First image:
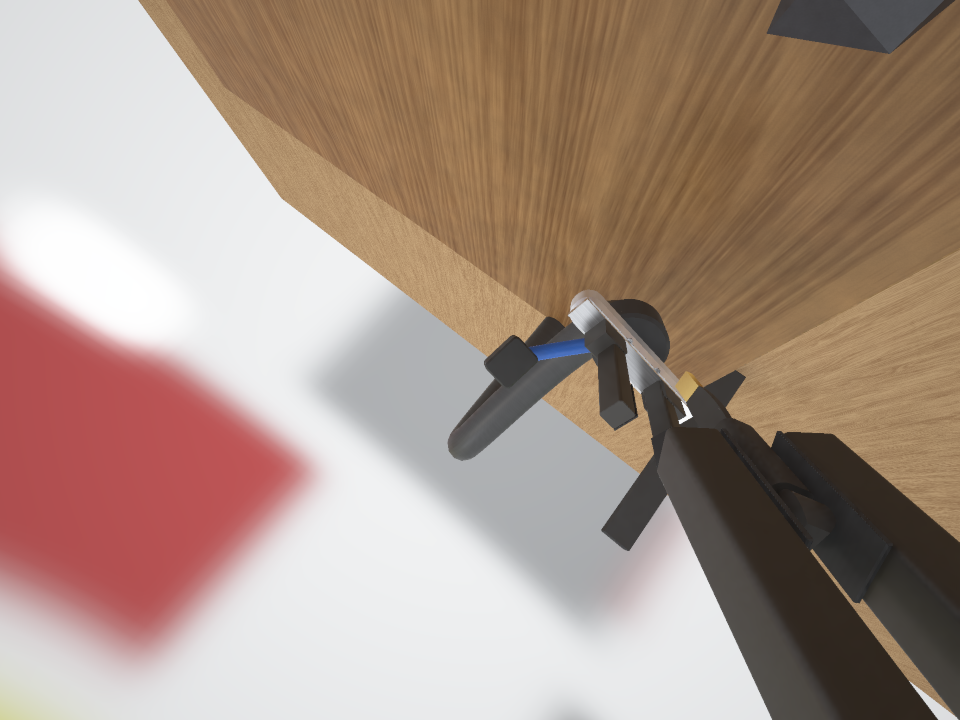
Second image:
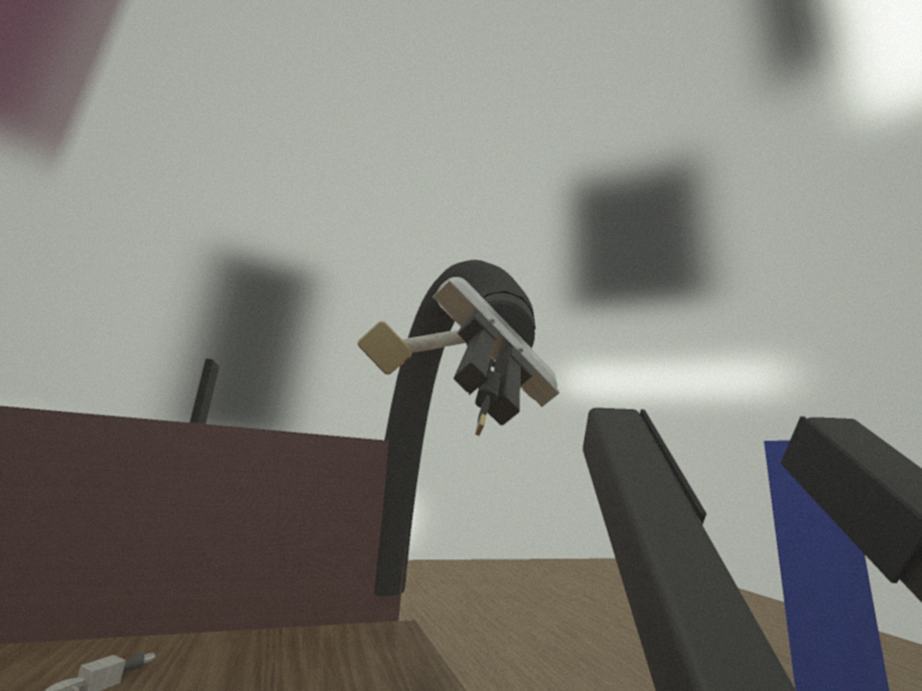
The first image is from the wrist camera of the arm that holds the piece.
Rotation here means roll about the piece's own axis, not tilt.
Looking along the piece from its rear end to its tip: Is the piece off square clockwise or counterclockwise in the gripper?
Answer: Clockwise
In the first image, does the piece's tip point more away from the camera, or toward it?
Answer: Away
